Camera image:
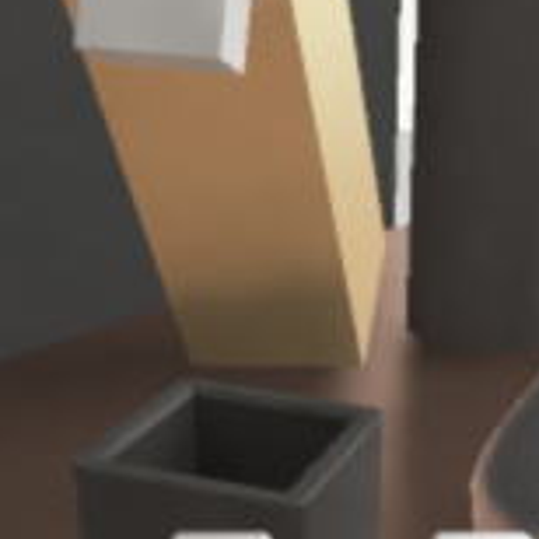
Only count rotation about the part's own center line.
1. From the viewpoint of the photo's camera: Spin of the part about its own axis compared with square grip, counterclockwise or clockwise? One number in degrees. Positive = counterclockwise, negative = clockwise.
-4

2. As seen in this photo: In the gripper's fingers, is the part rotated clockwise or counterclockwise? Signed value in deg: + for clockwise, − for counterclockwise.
4
